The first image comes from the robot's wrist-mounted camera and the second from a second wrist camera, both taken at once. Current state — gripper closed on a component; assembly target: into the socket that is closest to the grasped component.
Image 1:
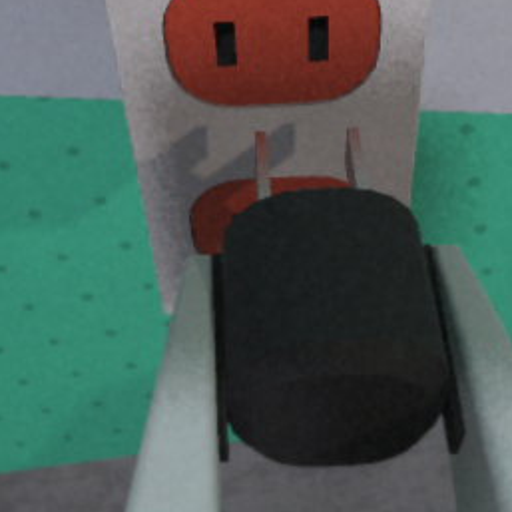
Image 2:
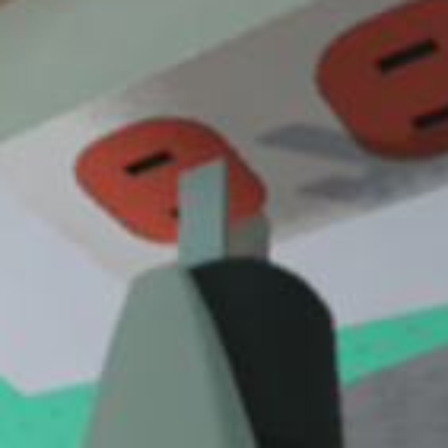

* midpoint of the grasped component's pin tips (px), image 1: [305, 144]
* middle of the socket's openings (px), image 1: [271, 41]
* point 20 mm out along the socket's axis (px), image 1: [275, 143]
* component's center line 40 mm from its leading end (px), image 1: [334, 387]
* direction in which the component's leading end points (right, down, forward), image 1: [-0.02, -0.76, 0.65]
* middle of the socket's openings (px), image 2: [171, 186]
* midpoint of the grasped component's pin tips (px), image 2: [225, 194]
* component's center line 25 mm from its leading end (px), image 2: [227, 353]
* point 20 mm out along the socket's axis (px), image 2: [171, 301]
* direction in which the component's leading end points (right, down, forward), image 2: [0.06, -0.85, 0.53]
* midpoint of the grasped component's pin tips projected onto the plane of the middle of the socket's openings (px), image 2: [224, 144]
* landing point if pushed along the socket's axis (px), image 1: [302, 102]
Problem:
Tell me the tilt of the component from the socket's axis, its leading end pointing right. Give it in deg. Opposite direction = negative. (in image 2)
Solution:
1.1
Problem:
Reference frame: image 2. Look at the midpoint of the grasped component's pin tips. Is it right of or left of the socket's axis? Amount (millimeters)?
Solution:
right, 7.7 mm
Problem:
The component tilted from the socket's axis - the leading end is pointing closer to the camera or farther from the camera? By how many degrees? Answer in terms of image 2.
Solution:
farther, 1.8°
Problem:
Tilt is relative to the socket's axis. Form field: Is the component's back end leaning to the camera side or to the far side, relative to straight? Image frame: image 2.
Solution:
The back end leans 1.8° to the camera side.
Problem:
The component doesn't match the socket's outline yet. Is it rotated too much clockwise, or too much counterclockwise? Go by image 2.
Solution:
It's rotated too much clockwise.
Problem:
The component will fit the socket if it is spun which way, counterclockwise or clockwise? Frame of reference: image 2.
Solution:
counterclockwise
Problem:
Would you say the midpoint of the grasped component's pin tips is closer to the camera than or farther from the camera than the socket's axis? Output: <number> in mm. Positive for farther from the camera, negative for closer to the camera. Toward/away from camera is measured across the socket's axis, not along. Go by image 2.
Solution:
-9.2
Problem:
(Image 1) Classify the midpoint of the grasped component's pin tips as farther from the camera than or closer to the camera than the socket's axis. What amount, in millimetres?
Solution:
farther, 11.3 mm
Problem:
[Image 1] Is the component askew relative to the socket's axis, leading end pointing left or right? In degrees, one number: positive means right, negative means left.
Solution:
-2.1
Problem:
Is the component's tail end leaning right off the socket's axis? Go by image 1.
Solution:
yes
